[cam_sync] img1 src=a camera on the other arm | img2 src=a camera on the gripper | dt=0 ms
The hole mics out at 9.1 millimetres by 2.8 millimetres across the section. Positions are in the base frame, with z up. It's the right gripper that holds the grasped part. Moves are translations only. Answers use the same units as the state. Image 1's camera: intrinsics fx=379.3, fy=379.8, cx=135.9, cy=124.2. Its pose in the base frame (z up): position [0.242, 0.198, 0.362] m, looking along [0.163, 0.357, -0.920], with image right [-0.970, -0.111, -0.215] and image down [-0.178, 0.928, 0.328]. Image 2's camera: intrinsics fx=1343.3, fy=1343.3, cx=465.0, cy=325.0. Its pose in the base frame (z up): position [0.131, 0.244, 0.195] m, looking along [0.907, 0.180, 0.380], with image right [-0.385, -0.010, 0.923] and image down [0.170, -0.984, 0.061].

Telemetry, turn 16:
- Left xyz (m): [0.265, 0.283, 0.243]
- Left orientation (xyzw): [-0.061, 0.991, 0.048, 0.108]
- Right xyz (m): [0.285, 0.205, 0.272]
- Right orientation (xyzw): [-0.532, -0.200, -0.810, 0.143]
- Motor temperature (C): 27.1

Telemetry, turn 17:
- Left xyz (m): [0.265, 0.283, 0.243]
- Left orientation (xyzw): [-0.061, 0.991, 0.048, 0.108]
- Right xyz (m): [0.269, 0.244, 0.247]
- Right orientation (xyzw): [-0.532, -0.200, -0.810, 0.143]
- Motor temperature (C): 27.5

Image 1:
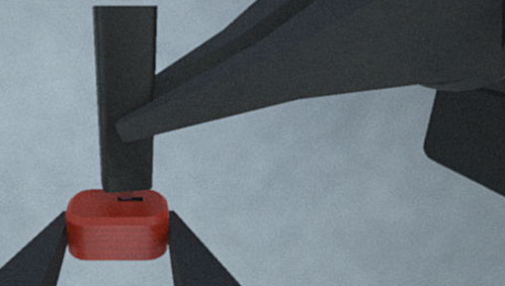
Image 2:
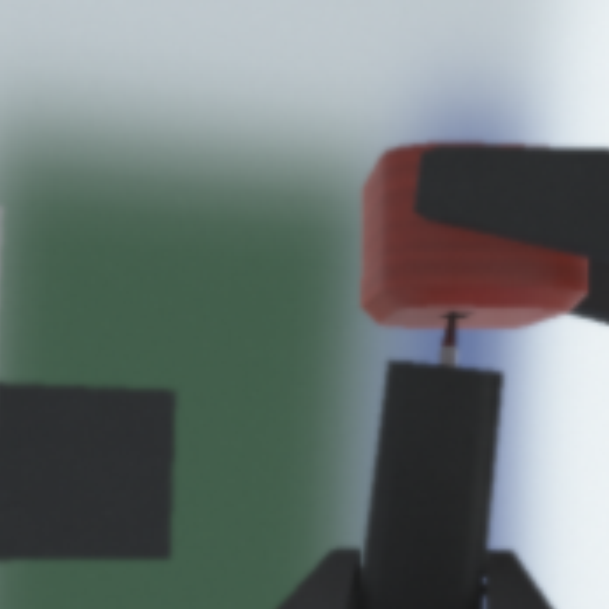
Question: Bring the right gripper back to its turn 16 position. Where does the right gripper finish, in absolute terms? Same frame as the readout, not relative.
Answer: [0.285, 0.205, 0.272]
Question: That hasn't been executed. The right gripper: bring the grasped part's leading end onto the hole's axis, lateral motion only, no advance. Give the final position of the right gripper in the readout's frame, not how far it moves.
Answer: [0.268, 0.244, 0.247]
